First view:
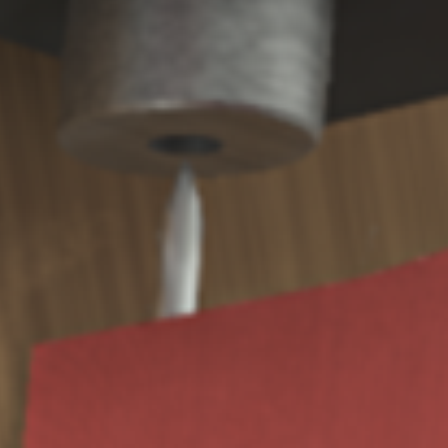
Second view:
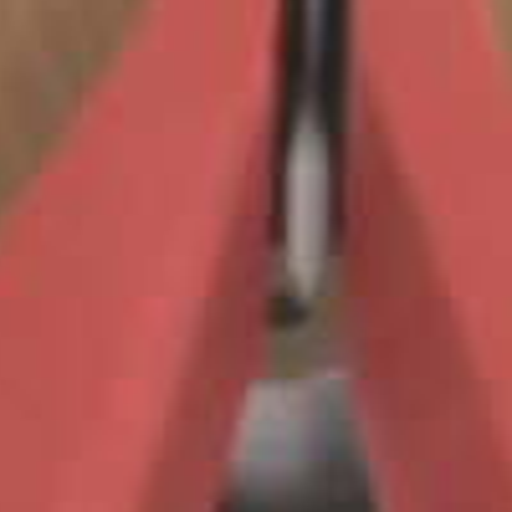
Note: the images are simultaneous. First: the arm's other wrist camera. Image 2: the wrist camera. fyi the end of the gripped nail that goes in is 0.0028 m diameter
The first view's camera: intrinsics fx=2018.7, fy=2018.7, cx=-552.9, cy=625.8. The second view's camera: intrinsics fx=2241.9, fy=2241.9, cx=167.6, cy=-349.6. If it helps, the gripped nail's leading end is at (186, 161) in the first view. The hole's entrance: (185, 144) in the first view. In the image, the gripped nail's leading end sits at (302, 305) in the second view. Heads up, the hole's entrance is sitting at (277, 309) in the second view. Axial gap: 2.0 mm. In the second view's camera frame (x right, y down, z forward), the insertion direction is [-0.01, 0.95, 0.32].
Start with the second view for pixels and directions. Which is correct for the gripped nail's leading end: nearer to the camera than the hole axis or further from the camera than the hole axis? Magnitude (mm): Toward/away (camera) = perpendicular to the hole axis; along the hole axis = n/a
2.2 mm nearer
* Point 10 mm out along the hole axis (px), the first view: (172, 290)
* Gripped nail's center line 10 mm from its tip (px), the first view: (172, 310)
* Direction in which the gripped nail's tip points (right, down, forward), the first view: [0.10, -0.99, 0.04]
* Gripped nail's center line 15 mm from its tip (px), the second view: (308, 125)
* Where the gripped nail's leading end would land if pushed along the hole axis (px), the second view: (302, 328)
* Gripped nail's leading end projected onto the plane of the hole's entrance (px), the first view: (188, 132)
